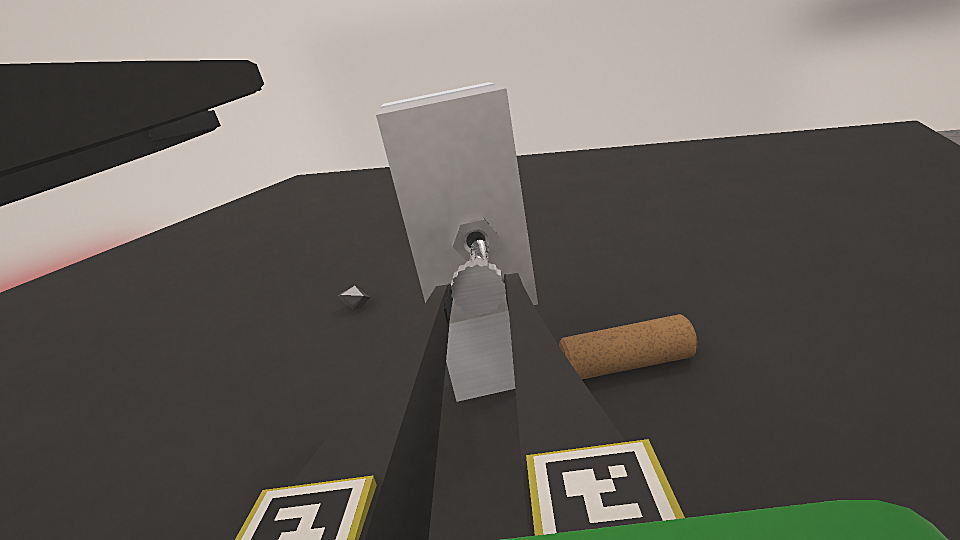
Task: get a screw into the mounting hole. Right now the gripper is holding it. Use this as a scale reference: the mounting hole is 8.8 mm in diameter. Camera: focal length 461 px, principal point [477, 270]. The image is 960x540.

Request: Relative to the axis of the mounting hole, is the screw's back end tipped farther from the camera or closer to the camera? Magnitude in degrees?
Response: 5 degrees closer
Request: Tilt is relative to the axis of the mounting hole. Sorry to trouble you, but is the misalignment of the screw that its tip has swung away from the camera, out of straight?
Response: Yes
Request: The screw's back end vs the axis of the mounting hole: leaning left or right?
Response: Left
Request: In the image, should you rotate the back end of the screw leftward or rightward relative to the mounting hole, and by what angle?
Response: Rightward, 7°
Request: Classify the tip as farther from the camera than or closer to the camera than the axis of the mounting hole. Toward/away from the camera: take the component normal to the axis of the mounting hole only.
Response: Farther
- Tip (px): [479, 247]
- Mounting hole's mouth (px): [476, 241]
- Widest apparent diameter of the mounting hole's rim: 20 px
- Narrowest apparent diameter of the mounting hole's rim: 18 px
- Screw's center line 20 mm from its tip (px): [479, 263]
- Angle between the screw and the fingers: 0 degrees
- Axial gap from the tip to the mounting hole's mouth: 4.4 mm
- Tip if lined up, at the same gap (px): [477, 245]
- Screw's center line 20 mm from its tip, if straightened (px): [485, 265]
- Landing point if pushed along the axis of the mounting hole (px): [478, 244]
